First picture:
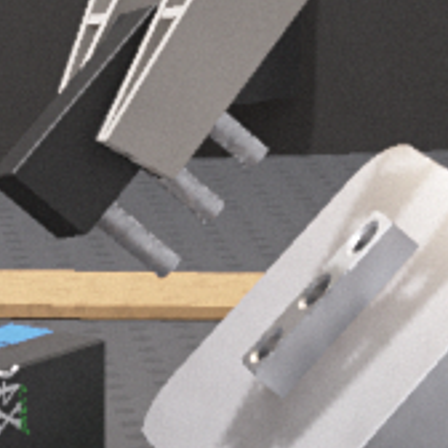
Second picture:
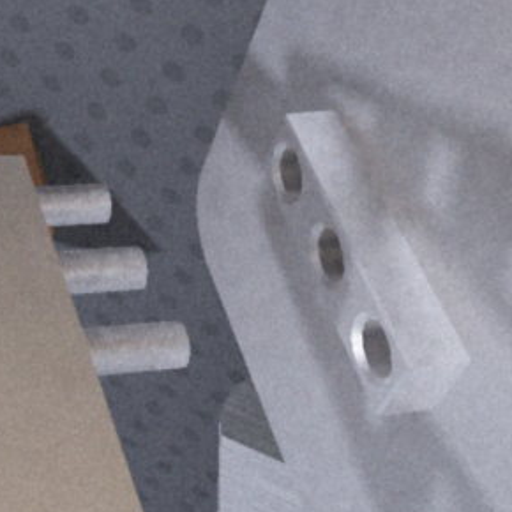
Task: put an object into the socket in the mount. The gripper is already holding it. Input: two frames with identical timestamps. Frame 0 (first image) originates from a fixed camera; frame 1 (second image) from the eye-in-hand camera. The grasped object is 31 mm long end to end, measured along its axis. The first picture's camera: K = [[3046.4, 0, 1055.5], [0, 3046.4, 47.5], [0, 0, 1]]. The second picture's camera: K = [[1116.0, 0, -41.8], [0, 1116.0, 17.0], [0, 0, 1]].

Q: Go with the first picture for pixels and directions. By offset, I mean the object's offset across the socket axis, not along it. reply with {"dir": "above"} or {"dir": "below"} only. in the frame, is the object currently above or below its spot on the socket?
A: {"dir": "below"}
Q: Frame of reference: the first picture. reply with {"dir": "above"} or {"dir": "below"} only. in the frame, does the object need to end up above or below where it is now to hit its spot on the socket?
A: {"dir": "above"}
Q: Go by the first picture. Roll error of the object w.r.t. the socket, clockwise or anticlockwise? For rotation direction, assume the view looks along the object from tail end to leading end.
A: anticlockwise
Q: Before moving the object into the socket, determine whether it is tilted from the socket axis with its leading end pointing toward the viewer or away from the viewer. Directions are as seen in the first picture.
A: toward
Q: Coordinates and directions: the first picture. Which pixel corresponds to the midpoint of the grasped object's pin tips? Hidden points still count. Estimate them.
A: x=214, y=212
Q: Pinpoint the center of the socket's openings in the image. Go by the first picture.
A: x=315, y=290
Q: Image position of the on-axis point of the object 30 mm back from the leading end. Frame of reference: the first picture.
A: x=77, y=95
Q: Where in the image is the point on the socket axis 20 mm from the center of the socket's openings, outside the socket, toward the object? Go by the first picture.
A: x=229, y=217
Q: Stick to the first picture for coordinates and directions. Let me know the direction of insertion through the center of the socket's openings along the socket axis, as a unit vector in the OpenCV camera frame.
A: [0.61, 0.65, 0.45]
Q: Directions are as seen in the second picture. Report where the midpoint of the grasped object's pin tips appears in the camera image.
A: x=138, y=267
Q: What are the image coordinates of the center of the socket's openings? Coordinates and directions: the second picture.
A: x=326, y=255
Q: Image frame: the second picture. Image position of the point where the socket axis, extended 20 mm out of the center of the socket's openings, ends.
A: x=162, y=273
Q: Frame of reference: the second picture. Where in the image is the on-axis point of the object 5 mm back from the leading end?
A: x=96, y=270
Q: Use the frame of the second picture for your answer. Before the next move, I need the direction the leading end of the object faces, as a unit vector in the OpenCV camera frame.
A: [0.97, -0.01, 0.23]
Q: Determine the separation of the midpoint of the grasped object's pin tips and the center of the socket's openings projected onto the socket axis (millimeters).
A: 22 mm
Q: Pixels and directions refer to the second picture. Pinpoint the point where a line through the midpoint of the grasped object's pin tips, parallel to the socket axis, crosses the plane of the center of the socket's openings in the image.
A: x=322, y=248
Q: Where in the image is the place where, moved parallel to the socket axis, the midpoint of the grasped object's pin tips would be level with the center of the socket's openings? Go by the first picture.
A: x=310, y=295
